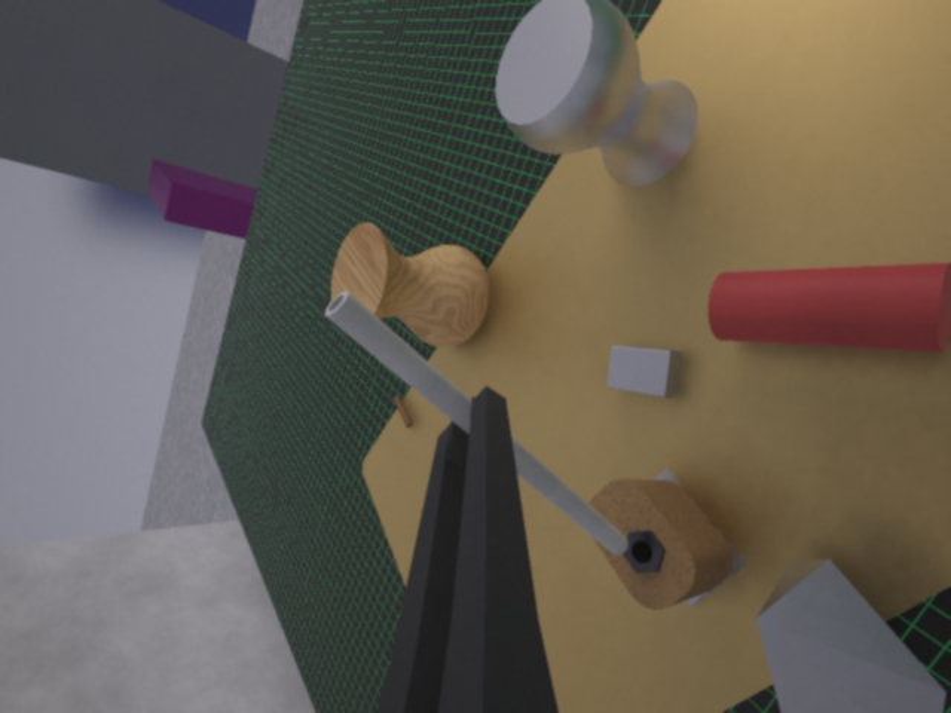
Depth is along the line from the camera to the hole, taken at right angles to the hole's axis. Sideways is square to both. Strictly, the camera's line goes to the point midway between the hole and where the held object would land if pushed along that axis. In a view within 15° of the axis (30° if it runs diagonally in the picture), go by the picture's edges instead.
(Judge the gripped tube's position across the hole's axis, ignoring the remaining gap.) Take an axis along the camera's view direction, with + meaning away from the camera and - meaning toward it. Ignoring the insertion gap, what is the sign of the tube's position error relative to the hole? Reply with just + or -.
+
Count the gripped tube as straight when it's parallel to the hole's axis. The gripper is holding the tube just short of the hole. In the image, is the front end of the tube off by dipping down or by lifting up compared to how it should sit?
down
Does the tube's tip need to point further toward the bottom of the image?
No
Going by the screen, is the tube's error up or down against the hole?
The error is up on the screen.
